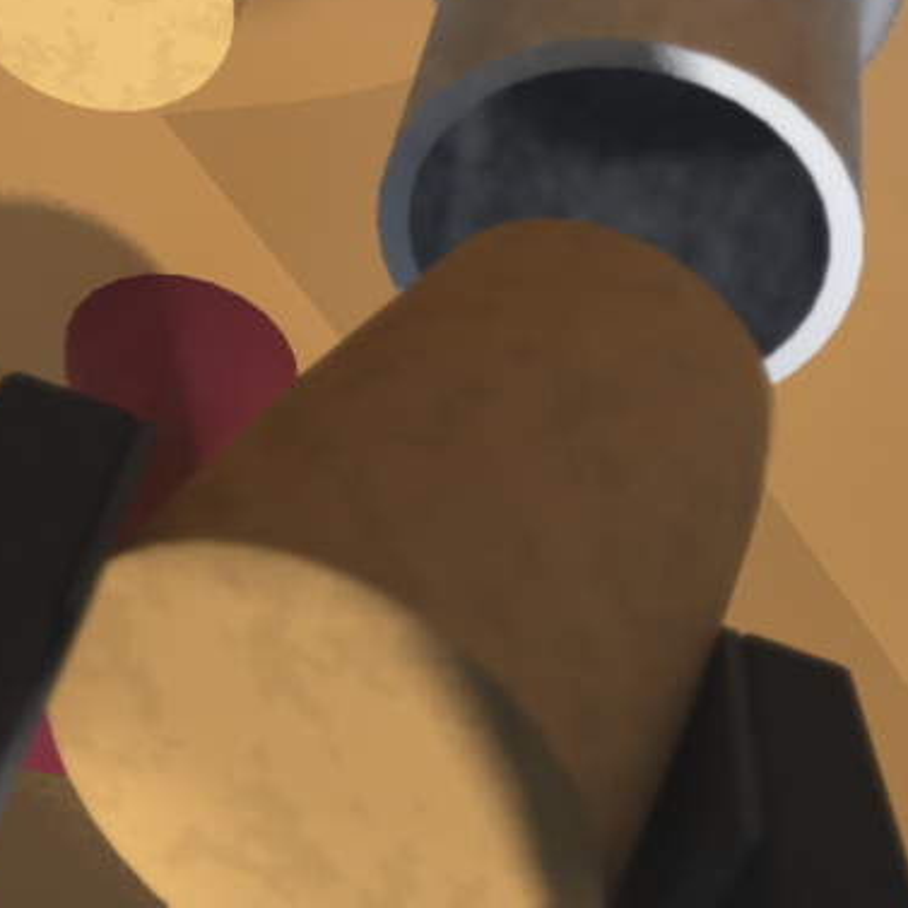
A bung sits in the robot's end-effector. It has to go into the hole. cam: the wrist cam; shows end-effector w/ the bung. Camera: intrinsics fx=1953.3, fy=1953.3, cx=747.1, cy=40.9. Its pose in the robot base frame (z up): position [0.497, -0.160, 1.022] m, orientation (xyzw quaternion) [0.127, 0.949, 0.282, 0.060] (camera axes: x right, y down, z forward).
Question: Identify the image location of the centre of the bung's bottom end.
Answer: (592, 390)
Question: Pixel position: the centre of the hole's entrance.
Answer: (619, 241)
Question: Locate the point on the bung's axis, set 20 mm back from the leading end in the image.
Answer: (458, 584)
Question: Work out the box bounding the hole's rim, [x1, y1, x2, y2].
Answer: [408, 67, 829, 396]
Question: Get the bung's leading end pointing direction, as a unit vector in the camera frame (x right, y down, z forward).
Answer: [0.33, -0.43, 0.84]
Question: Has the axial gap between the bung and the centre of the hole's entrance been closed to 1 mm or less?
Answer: no
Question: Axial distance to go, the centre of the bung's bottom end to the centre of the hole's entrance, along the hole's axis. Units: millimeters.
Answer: 14.6 mm
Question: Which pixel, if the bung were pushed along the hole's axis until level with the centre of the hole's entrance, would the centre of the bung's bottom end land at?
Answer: (613, 252)
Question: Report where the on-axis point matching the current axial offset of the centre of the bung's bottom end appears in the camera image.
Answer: (598, 379)
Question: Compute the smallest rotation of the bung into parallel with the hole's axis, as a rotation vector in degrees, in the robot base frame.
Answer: [-11, -14, 0]
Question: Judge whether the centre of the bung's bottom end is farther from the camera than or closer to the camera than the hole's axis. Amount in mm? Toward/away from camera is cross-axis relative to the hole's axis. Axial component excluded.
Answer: 1.1 mm farther
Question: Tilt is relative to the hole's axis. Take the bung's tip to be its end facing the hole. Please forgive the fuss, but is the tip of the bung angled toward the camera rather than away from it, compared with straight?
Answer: No
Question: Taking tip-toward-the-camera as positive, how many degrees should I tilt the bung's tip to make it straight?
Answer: 4 degrees
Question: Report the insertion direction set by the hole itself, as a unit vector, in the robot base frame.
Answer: [0.00, 0.00, -1.00]
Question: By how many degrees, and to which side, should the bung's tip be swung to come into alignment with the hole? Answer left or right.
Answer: 18 degrees, left
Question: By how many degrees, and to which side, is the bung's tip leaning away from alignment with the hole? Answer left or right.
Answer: 18 degrees, right
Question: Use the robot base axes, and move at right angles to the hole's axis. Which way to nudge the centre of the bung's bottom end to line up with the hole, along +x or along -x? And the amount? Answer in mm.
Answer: 0.7 mm -x
